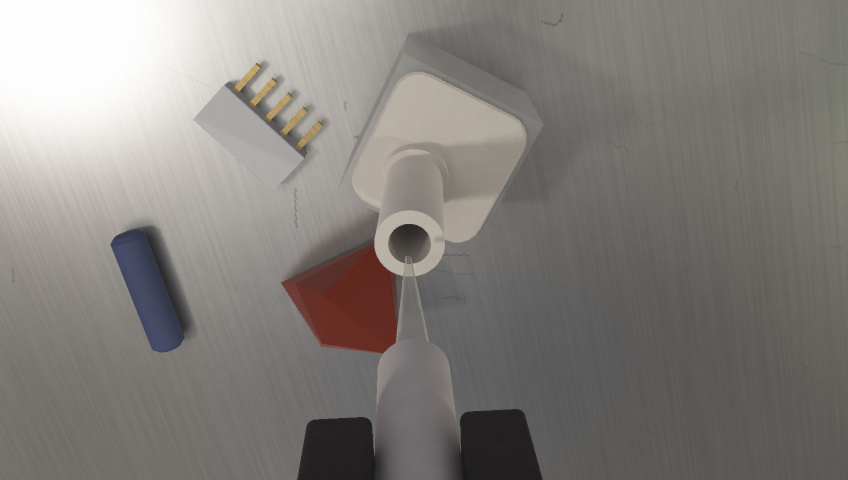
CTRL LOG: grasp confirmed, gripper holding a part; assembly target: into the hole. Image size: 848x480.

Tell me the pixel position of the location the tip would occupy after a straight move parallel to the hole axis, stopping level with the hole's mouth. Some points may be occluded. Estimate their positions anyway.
[409, 242]
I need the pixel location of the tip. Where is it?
[408, 258]
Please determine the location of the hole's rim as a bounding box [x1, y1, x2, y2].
[388, 223, 430, 263]
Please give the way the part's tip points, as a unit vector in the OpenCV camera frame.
[-0.04, -0.35, 0.94]
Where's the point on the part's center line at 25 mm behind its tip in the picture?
[410, 300]
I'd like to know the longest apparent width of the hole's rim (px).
43
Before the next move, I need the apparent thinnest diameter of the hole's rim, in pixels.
40
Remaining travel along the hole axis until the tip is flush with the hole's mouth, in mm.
11.3 mm
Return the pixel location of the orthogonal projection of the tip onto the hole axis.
[408, 260]
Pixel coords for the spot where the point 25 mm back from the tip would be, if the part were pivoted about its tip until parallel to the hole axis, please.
[405, 300]
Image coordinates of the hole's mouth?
[409, 244]
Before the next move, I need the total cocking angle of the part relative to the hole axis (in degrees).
3
